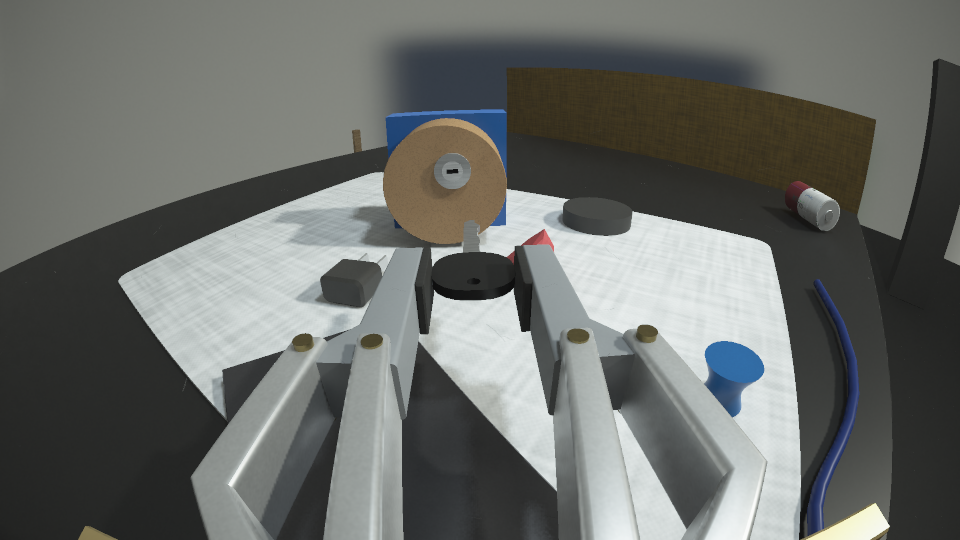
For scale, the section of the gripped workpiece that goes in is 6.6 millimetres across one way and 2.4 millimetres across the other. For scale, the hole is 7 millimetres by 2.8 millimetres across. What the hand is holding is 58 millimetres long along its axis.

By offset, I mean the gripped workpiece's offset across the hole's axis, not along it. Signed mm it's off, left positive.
-12 mm
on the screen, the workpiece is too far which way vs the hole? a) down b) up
a
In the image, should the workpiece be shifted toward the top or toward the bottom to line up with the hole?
Toward the top
